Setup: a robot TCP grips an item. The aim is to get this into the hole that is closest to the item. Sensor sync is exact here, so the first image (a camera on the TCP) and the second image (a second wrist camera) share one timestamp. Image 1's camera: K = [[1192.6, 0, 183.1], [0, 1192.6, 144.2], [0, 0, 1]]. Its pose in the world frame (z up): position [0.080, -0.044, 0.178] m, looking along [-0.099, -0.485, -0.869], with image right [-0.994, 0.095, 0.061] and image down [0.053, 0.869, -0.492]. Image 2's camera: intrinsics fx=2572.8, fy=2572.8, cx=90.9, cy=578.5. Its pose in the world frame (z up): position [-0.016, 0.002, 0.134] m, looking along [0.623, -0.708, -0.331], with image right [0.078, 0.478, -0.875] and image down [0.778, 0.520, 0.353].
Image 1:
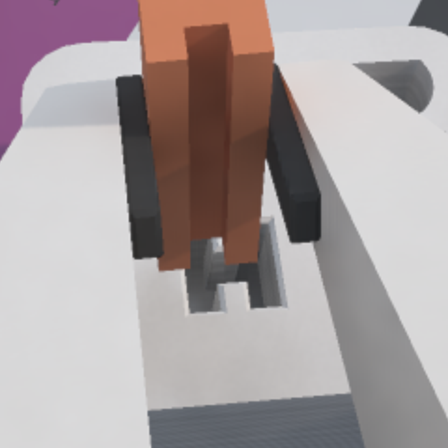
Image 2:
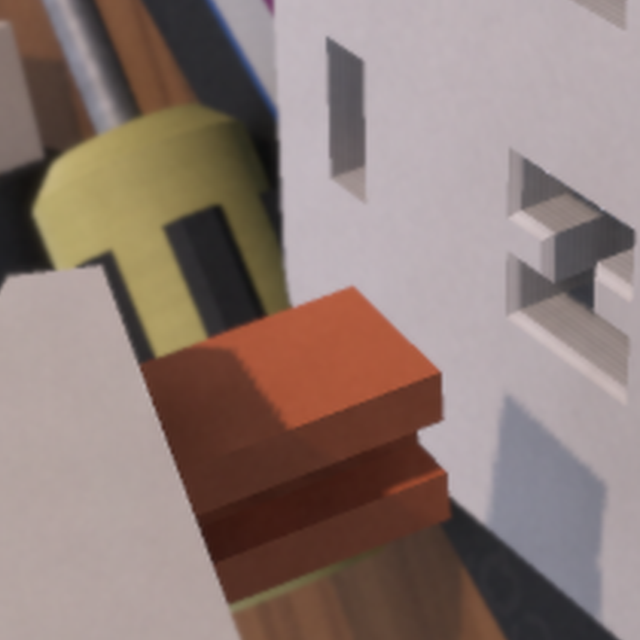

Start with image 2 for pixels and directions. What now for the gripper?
Tilt the item's tail end 6° toward the viewer, pivoting on its leading end. Move the item 3.2 mm toward the top of the picture and 2.5 mm toward the viewer. Then push it straight in.
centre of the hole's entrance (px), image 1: (230, 265)
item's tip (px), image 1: (202, 224)
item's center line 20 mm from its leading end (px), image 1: (202, 109)
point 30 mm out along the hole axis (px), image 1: (262, 129)
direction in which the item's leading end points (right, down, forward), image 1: [0.01, 0.56, 0.83]
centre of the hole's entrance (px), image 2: (567, 275)
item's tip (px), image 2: (401, 401)
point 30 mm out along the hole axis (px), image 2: (100, 456)
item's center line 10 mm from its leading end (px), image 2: (240, 462)
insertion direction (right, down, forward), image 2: [0.87, -0.35, 0.33]
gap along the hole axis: 11.2 mm
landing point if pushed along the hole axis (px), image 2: (565, 336)
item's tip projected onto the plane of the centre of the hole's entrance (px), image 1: (194, 268)
